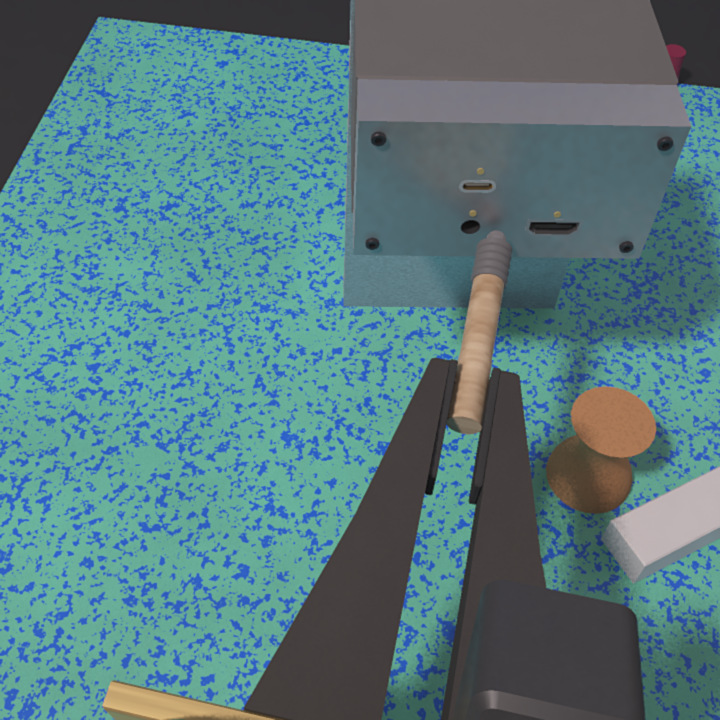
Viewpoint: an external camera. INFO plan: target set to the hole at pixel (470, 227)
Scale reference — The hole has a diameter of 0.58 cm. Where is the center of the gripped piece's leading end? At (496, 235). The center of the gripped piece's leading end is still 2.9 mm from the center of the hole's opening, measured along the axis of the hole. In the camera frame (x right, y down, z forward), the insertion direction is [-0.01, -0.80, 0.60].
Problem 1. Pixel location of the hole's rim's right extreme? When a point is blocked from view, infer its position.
(480, 225)

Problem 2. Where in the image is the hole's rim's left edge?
(460, 228)

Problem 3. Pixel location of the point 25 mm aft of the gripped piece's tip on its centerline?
(485, 303)

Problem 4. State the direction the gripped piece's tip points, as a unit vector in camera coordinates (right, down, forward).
[0.21, -0.83, 0.52]

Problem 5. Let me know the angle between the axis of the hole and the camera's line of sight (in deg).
45

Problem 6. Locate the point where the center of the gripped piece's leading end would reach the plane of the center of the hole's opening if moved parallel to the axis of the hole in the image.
(495, 228)

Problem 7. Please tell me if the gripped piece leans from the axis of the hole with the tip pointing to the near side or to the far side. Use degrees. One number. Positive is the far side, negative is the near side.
-2

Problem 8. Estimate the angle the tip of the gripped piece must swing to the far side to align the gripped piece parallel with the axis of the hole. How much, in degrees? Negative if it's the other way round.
2

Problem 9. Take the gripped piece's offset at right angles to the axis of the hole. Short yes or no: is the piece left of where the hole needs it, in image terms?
No

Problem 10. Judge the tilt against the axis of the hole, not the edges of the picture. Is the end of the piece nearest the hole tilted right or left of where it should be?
right

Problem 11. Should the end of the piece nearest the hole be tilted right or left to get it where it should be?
left

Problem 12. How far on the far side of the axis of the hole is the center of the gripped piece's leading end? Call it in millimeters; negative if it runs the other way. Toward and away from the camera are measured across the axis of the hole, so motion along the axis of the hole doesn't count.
2.2

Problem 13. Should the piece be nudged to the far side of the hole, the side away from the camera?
No
